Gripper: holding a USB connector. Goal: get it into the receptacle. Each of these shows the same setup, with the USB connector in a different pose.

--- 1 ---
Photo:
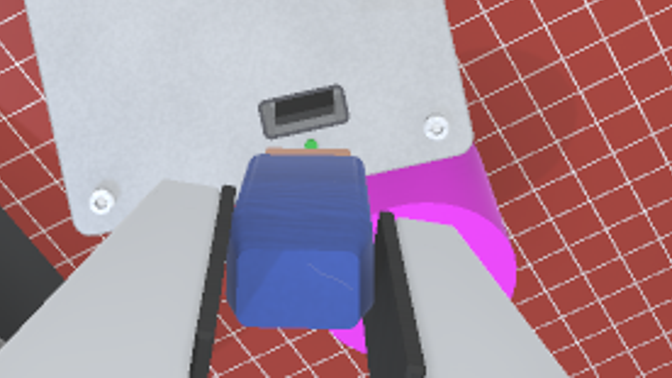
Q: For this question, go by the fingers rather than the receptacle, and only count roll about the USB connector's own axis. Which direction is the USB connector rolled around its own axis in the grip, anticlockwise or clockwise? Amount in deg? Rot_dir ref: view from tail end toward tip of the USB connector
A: Anticlockwise, 9 deg

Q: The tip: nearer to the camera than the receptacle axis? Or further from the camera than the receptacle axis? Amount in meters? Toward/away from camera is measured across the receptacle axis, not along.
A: Further, 0.0017 m

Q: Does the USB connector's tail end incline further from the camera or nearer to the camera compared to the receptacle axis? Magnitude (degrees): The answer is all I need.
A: Nearer, 8 deg

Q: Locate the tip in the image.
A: (308, 164)

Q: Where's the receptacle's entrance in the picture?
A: (303, 111)

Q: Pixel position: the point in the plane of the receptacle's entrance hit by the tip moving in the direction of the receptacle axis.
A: (307, 122)

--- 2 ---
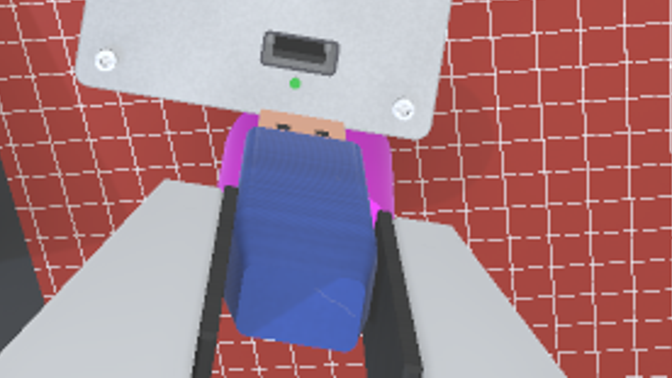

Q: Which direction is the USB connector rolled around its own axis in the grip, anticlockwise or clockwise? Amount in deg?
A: 0 deg

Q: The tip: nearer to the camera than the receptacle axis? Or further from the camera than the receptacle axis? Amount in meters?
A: 0.0000 m

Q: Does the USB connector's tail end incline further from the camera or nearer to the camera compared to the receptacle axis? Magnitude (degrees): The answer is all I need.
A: 0 deg

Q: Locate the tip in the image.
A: (300, 130)

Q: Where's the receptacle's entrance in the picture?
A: (299, 53)

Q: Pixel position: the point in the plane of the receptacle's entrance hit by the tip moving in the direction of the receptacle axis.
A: (299, 53)

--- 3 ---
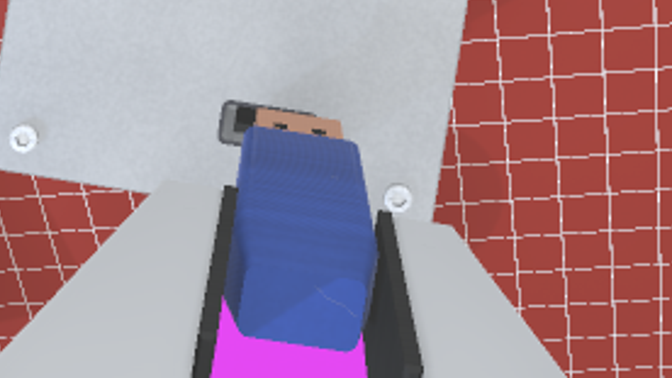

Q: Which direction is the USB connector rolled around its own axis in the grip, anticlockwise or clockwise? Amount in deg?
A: 0 deg

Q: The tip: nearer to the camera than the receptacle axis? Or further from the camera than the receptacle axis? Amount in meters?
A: Nearer, 0.0005 m

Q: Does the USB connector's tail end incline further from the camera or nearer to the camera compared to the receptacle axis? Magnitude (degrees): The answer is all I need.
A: 0 deg

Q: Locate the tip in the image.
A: (296, 129)

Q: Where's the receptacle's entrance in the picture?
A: (267, 128)

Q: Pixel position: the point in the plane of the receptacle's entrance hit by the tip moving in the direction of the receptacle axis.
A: (296, 125)

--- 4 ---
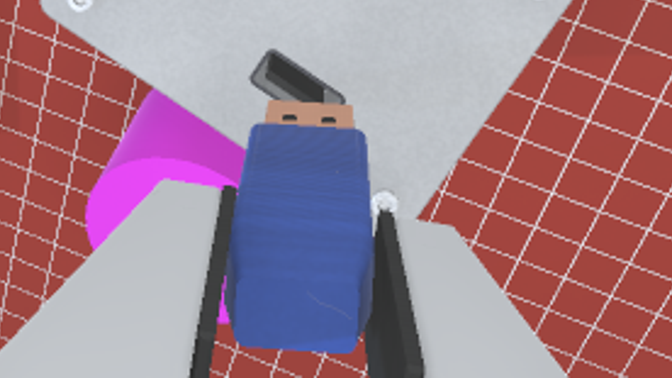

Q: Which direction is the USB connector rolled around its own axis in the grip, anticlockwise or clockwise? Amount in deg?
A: Anticlockwise, 7 deg

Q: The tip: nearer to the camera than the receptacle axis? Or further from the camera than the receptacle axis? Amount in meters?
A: Further, 0.0014 m

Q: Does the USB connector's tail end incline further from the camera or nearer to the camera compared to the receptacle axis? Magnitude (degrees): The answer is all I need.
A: 0 deg

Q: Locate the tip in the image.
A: (309, 117)

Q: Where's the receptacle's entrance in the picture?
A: (297, 89)

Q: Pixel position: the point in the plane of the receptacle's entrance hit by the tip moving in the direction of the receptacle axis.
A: (311, 100)

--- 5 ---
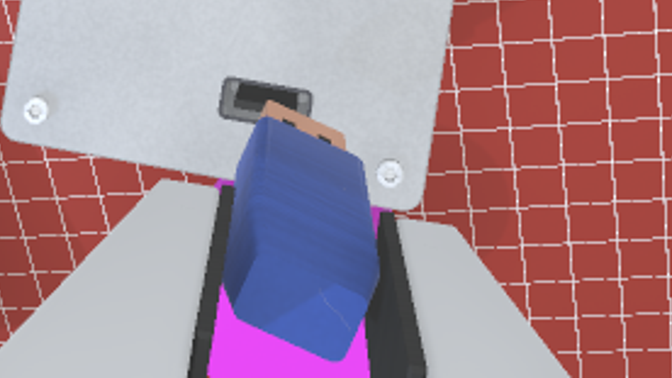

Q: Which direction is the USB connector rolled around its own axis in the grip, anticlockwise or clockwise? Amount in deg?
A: Clockwise, 15 deg

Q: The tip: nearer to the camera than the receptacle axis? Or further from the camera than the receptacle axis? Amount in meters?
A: Further, 0.0002 m

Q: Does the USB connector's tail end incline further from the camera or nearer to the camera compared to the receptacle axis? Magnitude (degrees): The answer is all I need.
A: Further, 2 deg

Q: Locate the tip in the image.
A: (300, 130)

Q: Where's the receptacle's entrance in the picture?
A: (265, 104)

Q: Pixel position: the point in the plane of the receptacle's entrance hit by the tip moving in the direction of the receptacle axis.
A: (301, 111)

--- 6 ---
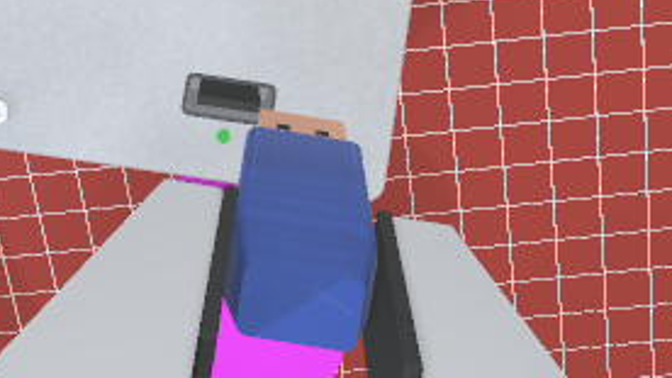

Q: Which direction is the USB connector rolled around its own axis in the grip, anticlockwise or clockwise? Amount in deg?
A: 0 deg

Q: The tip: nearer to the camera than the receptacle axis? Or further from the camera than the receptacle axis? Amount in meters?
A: Further, 0.0025 m

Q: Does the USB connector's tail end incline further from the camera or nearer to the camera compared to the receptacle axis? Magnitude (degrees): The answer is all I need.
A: Further, 4 deg

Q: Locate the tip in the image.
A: (300, 130)

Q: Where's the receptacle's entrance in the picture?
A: (229, 99)

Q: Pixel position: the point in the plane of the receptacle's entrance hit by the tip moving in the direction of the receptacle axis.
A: (296, 110)

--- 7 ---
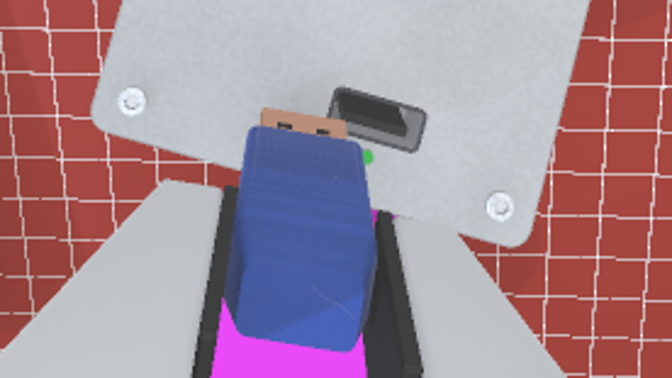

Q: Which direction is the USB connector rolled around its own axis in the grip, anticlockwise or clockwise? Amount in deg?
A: 0 deg

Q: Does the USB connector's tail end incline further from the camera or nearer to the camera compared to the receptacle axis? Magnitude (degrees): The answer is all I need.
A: Further, 4 deg

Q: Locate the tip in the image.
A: (301, 129)

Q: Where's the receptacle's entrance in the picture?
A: (376, 119)

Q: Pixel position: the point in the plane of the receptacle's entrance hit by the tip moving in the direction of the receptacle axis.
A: (301, 128)
